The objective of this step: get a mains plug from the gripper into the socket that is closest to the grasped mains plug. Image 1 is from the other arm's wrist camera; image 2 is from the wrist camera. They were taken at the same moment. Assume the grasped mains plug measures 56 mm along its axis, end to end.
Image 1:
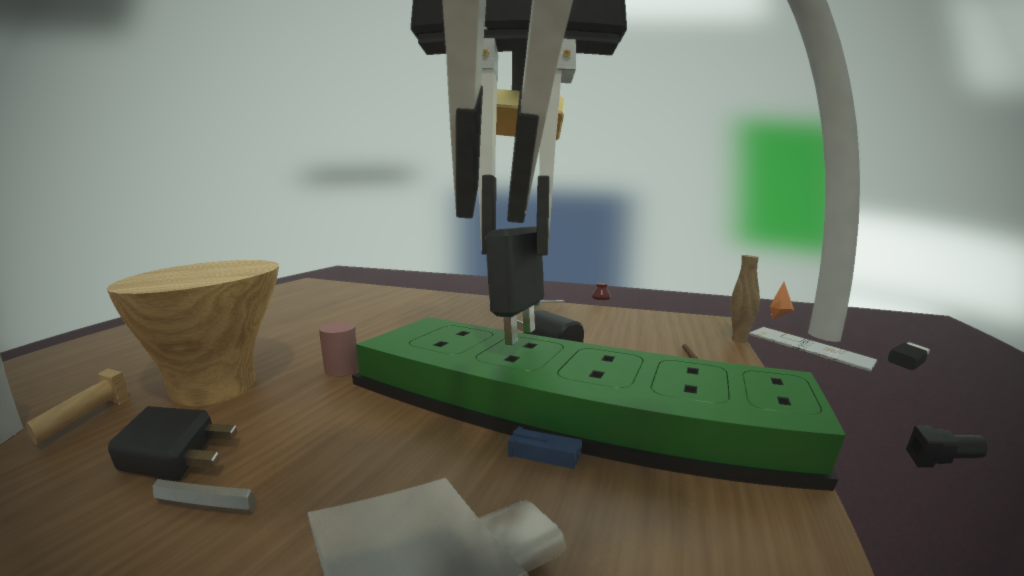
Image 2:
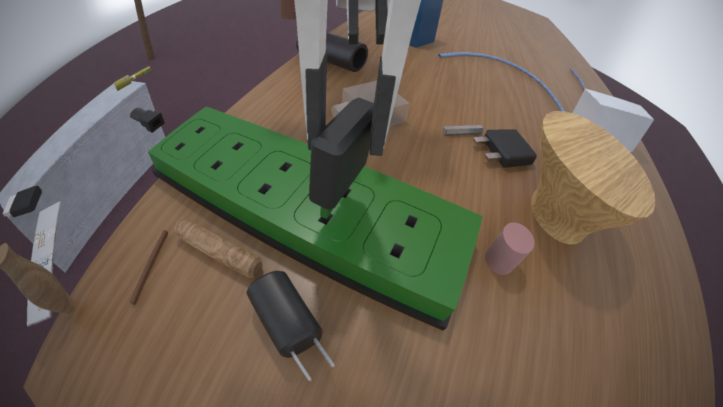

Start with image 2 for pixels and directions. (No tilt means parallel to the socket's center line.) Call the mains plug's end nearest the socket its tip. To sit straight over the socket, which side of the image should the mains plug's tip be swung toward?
Right

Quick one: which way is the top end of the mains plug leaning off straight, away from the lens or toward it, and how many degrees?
Toward the lens, 2°

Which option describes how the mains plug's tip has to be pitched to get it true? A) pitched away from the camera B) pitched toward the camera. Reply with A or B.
B

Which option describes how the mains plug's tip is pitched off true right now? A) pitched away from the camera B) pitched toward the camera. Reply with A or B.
A

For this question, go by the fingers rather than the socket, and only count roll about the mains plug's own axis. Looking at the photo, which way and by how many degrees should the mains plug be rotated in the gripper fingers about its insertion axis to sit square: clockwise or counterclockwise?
counterclockwise, 23°

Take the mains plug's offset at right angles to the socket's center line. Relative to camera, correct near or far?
Far

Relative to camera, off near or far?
Near
